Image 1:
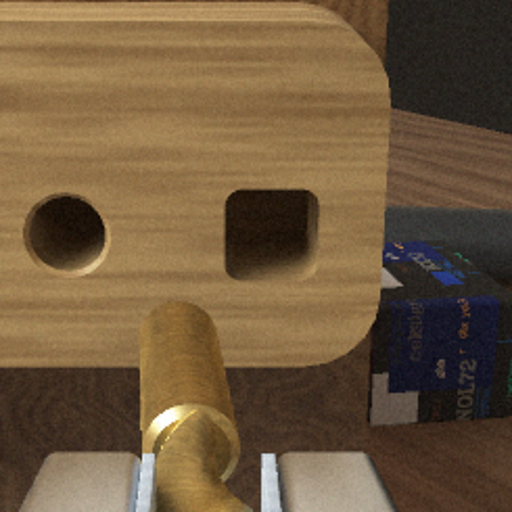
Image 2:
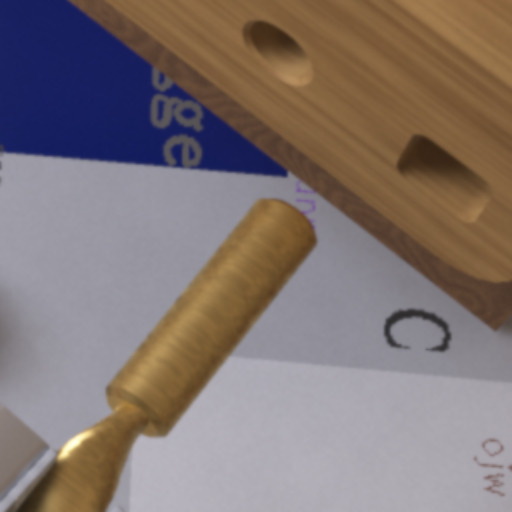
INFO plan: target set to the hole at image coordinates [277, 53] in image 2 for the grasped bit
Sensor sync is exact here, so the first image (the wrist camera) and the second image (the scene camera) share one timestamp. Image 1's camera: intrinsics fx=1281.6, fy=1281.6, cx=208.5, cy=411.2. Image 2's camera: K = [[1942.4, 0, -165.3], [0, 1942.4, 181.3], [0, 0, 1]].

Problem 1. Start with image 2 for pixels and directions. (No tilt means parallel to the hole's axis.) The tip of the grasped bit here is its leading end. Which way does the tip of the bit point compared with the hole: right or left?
Left
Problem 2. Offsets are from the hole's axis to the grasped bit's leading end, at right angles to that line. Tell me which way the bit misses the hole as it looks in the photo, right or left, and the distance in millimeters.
Right, 14.6 millimeters
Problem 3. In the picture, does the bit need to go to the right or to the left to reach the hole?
It needs to go to the left.
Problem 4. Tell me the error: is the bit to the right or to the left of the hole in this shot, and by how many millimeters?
To the right, 14.6 millimeters
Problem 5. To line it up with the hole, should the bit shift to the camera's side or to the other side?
the camera's side
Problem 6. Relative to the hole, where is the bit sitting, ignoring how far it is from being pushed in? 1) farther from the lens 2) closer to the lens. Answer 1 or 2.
1
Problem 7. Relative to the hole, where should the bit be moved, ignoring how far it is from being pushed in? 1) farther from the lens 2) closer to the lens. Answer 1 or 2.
2
